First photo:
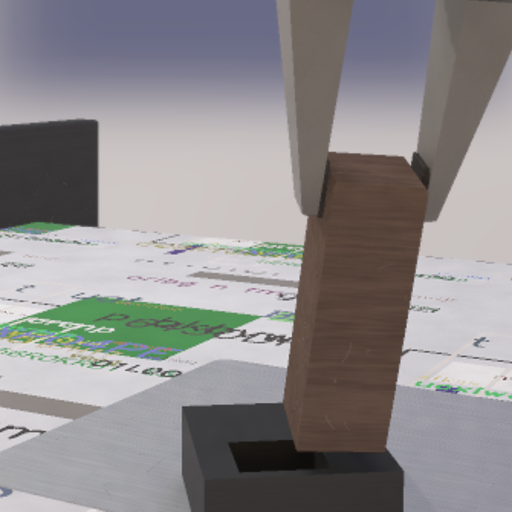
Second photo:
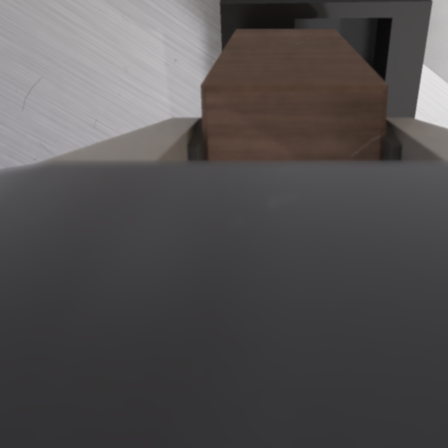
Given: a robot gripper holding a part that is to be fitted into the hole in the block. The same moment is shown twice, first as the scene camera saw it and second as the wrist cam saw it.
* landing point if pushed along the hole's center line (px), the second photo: [283, 66]
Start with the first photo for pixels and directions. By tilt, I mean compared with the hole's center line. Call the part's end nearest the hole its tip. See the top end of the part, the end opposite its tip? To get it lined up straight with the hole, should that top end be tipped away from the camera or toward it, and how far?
Away from the camera, 14 degrees.
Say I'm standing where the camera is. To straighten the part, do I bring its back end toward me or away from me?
Away
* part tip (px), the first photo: [332, 428]
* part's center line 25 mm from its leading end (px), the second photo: [286, 91]
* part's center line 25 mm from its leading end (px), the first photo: [340, 371]
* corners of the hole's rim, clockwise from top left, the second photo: [294, 18], [392, 17], [382, 105], [292, 107]
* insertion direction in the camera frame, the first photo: [-0.01, 1.00, 0.08]
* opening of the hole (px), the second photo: [340, 64]
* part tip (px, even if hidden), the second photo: [285, 77]
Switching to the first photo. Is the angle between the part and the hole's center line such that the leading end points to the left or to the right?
left
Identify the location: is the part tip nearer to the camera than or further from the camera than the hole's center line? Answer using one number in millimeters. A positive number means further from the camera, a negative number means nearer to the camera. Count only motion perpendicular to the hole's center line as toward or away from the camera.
4.6
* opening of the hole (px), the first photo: [278, 455]
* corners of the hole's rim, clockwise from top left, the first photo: [227, 442], [314, 438], [332, 468], [239, 472]
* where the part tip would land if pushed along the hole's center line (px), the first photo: [331, 452]
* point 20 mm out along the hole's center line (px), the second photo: [349, 88]
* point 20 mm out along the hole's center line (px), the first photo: [278, 403]
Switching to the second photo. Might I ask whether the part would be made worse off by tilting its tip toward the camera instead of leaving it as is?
No
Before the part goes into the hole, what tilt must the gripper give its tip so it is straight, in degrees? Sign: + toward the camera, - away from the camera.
+16°
